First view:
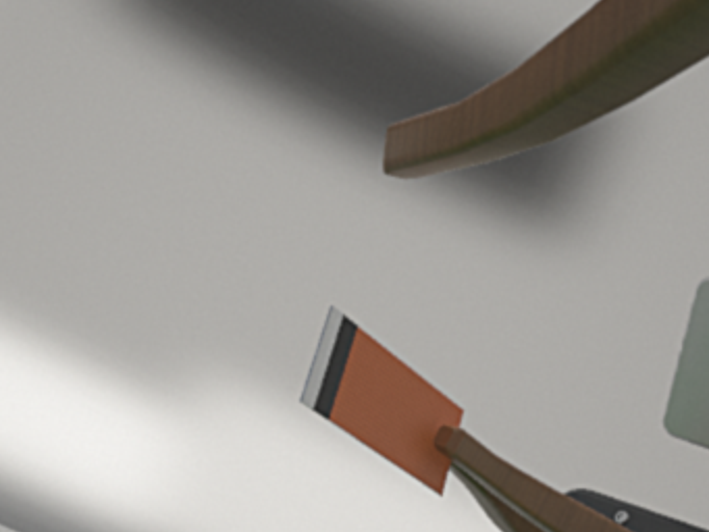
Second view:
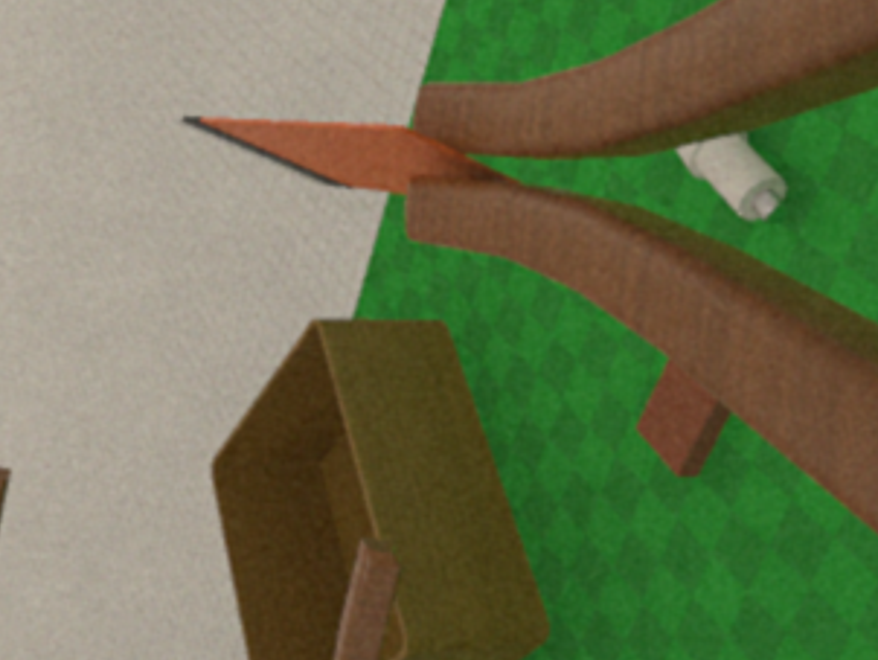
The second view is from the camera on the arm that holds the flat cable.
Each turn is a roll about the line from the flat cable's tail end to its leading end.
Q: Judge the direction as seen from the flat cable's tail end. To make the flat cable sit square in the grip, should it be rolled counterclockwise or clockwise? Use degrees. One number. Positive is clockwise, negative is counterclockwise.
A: -17

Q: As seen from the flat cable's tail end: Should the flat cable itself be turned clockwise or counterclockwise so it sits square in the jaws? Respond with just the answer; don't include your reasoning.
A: Counterclockwise
